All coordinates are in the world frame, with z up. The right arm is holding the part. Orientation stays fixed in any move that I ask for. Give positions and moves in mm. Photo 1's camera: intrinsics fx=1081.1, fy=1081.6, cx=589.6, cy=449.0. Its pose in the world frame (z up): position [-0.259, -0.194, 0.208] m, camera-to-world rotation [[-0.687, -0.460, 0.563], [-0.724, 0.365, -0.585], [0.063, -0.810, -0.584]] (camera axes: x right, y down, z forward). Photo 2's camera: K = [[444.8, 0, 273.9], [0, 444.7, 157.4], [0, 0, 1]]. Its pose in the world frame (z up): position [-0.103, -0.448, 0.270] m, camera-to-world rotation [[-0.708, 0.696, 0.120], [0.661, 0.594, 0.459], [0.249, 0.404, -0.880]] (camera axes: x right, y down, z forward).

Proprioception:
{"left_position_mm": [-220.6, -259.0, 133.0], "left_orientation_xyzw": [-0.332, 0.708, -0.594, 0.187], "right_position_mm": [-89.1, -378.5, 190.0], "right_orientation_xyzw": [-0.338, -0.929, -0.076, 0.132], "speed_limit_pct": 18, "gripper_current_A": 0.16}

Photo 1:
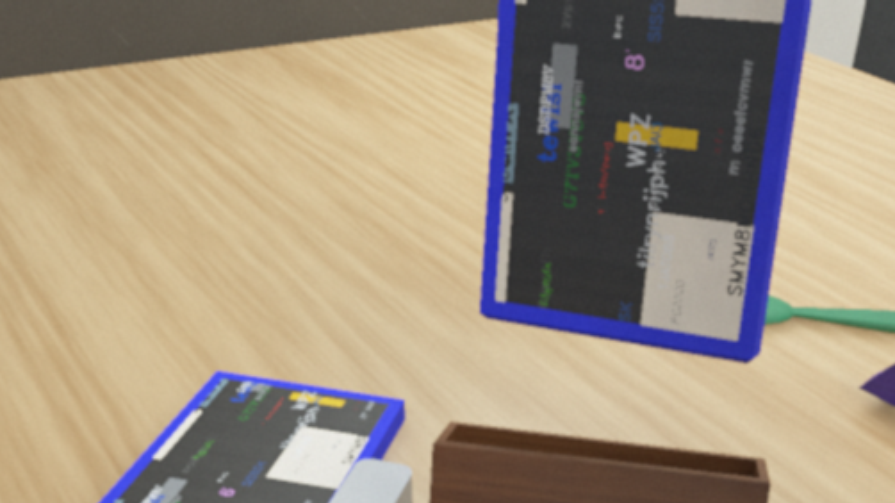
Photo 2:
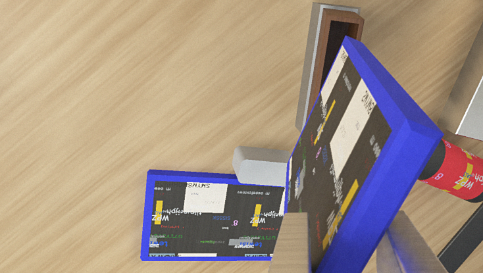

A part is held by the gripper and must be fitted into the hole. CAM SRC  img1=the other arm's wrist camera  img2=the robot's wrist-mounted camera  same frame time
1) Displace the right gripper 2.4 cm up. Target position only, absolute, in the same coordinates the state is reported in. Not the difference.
[-89.1, -378.5, 214.0]
